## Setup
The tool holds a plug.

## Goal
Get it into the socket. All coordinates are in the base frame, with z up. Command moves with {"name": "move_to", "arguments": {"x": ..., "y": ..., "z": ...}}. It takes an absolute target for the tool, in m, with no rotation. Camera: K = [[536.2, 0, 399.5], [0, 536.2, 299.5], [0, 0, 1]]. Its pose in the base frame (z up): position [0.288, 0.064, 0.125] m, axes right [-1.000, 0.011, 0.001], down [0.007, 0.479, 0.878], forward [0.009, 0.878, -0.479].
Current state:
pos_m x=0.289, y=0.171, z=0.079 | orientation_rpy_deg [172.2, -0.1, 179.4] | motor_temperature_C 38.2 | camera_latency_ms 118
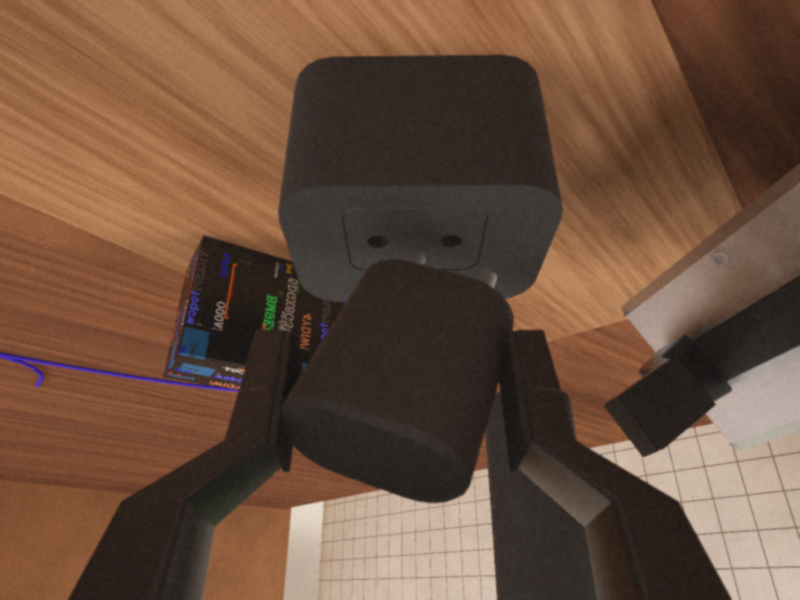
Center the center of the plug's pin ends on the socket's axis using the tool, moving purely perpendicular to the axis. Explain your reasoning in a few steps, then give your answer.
Now at x=0.289, y=0.171, z=0.079
Move by x=0.010, y=-0.002, z=0.000
x: 0.289 + 0.010 = 0.299
y: 0.171 - 0.002 = 0.169
z: 0.079 + 0.000 = 0.079
Final answer: {"name": "move_to", "arguments": {"x": 0.299, "y": 0.169, "z": 0.079}}
